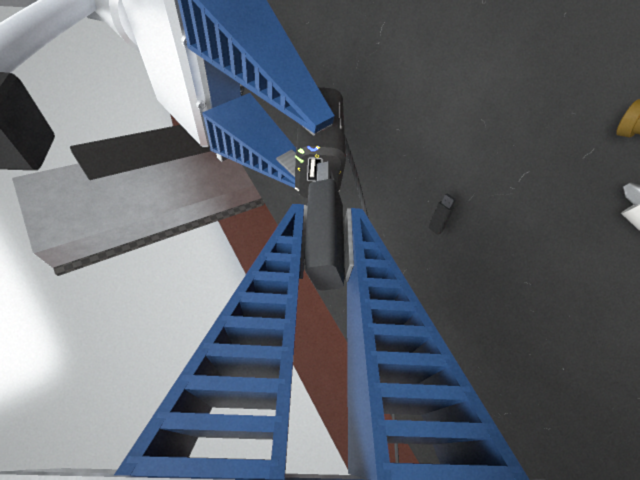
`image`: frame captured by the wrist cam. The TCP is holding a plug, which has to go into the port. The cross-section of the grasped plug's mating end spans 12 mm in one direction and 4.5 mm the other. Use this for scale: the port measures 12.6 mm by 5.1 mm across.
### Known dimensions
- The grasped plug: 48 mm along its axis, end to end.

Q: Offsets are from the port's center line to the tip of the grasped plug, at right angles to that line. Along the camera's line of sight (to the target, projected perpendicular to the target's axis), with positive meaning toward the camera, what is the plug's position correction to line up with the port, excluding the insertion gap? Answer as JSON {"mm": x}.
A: {"mm": -4.1}
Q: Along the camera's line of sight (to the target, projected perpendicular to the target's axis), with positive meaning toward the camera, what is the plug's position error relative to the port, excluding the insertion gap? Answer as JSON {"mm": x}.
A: {"mm": 4.1}
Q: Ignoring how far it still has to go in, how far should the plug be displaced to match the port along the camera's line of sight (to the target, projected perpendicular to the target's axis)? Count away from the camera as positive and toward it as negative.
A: +4.1 mm
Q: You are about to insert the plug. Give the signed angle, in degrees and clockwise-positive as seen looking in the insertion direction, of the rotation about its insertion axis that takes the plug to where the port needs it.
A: +20°
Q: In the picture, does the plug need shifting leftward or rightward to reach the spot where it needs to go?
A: It needs shifting leftward.
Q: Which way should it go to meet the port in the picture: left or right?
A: Left
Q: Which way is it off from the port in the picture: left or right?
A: Right
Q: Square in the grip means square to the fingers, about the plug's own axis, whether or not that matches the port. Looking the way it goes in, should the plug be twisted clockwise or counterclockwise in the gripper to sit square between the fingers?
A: It should be twisted clockwise in the gripper.
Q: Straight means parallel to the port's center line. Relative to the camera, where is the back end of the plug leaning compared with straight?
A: Toward the camera
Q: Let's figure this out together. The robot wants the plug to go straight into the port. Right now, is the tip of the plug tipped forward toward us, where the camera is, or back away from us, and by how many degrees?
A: Back away from us, 2 degrees.
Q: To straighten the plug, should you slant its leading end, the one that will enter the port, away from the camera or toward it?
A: toward
